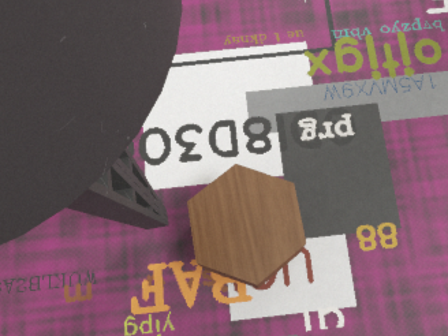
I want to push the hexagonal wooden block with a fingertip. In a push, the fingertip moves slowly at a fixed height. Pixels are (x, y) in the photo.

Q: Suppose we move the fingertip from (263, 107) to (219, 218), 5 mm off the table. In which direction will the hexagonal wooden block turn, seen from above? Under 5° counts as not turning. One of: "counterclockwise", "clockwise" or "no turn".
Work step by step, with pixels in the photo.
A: In the photo, it goes mostly down.
The center of mass is at (247, 228).
The push's line passes left of the center of mass.
Pushing down, left of the center of mass, turns it counterclockwise.
Answer: counterclockwise
